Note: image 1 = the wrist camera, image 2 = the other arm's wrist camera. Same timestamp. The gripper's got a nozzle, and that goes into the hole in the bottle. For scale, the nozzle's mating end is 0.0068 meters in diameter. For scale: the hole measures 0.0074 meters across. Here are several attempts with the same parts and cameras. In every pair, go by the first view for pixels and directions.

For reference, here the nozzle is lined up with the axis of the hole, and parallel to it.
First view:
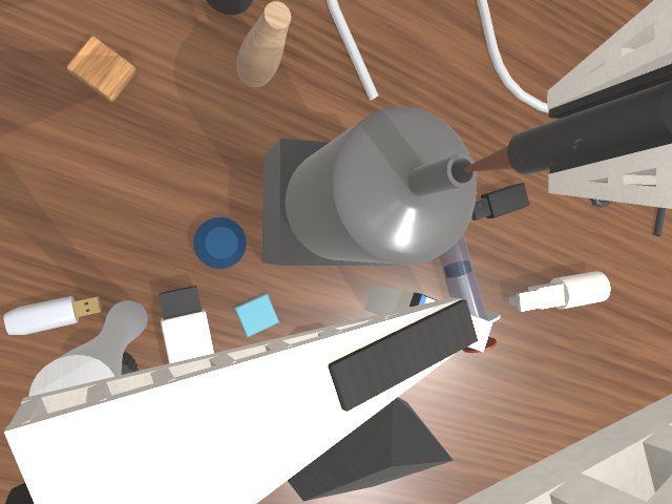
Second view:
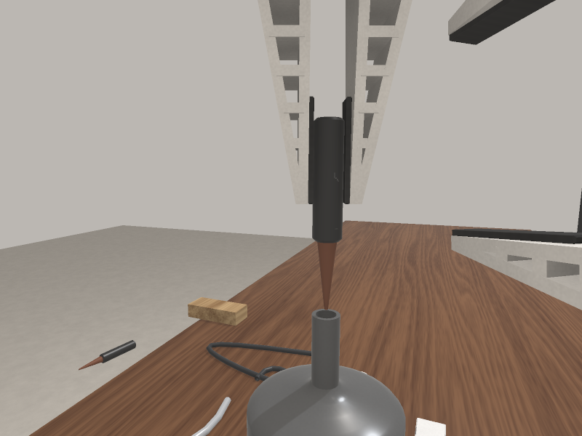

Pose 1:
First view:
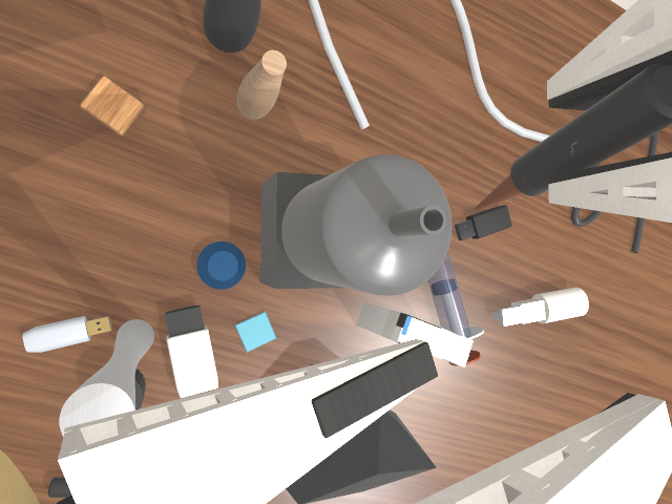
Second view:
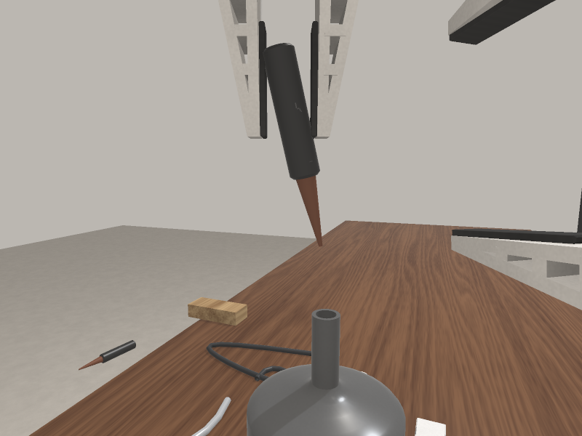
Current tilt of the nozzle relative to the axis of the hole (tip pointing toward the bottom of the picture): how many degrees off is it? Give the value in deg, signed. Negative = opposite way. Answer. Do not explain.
13

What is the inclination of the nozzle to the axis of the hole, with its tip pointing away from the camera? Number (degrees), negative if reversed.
3

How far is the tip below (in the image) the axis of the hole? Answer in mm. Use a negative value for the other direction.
-2.0

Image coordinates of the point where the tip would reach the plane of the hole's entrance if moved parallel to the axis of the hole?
(435, 213)

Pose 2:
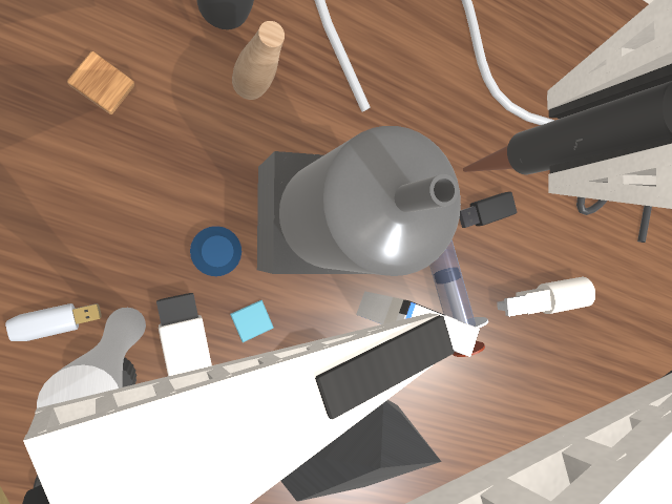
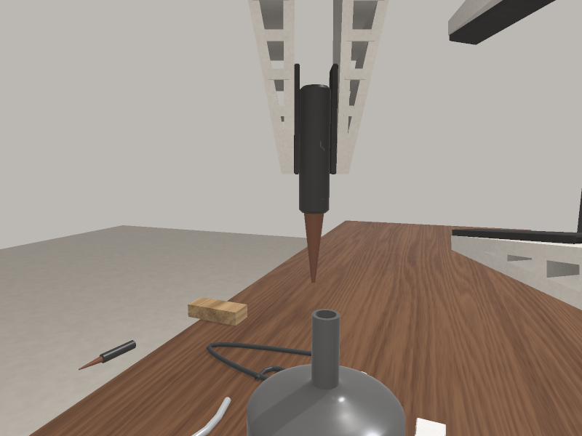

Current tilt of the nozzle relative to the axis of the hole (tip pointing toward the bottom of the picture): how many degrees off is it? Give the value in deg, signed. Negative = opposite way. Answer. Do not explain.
0

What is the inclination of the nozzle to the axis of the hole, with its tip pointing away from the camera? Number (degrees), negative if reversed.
0

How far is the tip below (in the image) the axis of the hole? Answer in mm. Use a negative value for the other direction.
-4.5

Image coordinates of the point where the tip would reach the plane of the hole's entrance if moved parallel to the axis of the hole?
(443, 175)

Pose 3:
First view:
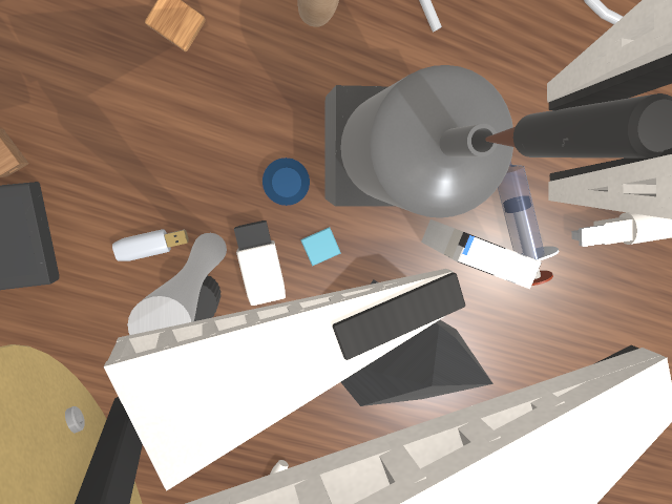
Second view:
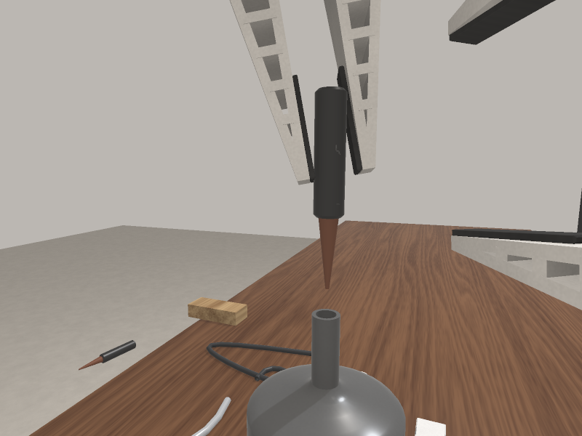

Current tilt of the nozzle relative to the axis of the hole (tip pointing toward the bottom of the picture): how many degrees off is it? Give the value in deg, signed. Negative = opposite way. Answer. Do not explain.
0

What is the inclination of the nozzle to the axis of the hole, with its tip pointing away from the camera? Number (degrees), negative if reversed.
0

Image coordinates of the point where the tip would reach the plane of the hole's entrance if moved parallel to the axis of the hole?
(473, 140)

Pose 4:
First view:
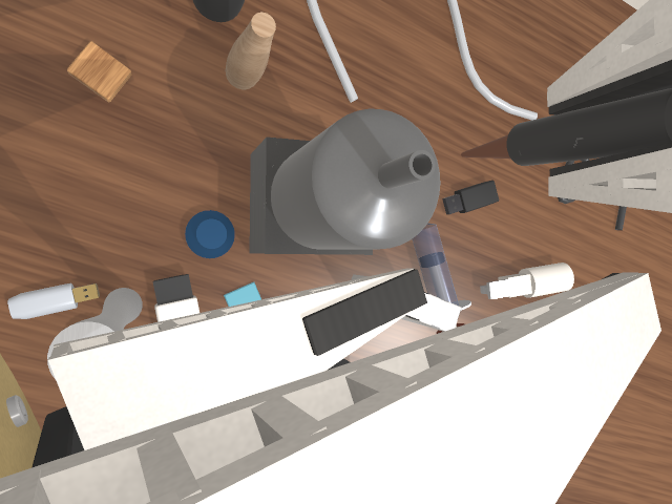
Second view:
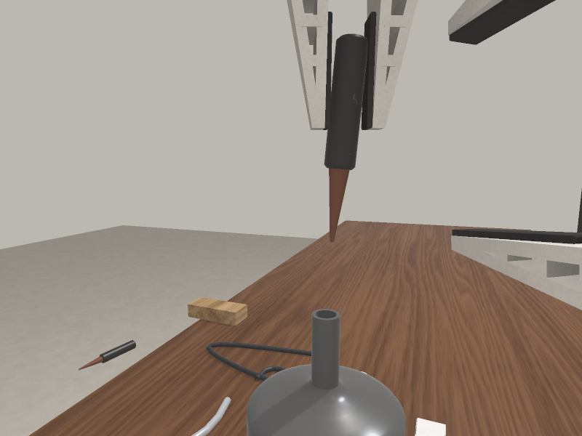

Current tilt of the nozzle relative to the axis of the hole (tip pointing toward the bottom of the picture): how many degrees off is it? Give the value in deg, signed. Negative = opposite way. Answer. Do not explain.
-5

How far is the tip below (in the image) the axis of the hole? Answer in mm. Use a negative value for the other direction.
0.9

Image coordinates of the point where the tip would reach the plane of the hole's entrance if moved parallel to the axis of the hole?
(418, 168)
